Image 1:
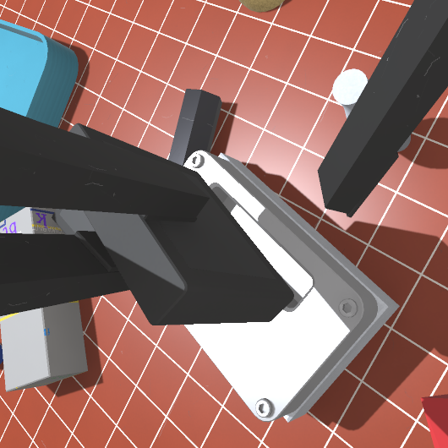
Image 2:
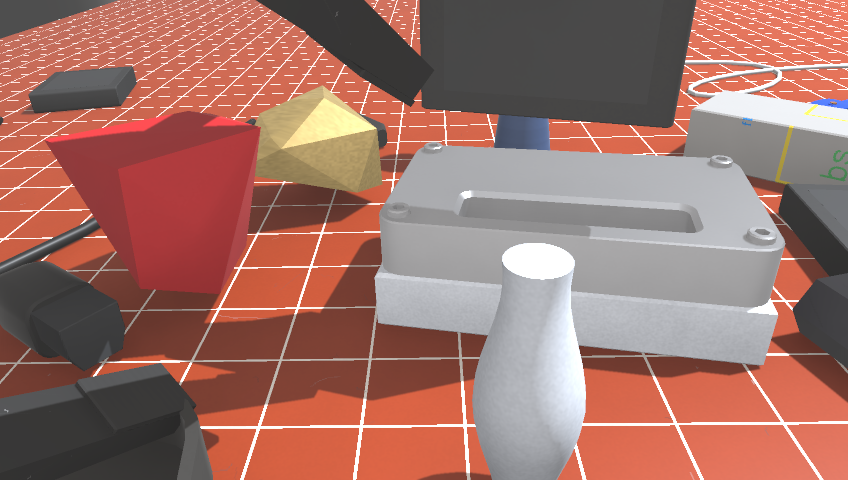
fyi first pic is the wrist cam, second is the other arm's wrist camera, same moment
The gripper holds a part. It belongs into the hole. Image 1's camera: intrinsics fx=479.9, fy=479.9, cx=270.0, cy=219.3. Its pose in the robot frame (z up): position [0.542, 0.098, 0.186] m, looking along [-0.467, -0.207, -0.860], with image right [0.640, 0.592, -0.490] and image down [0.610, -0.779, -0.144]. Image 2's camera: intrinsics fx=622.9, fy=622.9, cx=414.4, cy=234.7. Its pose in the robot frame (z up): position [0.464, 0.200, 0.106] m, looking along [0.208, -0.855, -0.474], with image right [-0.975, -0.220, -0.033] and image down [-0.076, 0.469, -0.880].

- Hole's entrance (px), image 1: (249, 243)
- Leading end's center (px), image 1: (229, 241)
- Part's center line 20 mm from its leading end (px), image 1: (189, 231)
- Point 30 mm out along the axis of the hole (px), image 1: (200, 233)
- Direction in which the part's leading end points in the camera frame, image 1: [0.49, 0.17, 0.86]
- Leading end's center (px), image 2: (543, 110)
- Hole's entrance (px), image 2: (573, 210)
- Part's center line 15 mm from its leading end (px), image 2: (548, 45)
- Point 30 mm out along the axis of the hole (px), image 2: (584, 96)
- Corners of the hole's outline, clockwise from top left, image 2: (465, 191), (689, 206), (699, 231), (456, 214)
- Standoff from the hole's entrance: 28 mm
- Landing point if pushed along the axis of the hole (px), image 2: (535, 215)
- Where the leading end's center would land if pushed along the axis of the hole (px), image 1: (272, 249)
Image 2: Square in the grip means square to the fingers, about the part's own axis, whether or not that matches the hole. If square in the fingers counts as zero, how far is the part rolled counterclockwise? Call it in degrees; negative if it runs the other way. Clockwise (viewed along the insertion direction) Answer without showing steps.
-5.5
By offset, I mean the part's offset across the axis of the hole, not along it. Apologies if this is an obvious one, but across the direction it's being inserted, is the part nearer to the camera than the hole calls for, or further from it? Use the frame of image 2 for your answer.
nearer
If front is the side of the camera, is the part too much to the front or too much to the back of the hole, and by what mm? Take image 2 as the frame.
Too much to the front, 5 mm.
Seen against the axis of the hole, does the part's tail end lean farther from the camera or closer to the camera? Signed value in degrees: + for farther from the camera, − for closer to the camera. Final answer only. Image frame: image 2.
-1.2
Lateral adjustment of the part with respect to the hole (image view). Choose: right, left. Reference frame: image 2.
Right
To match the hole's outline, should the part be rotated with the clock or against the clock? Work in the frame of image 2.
against
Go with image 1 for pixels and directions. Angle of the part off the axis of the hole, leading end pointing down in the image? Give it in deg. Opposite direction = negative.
+1.4
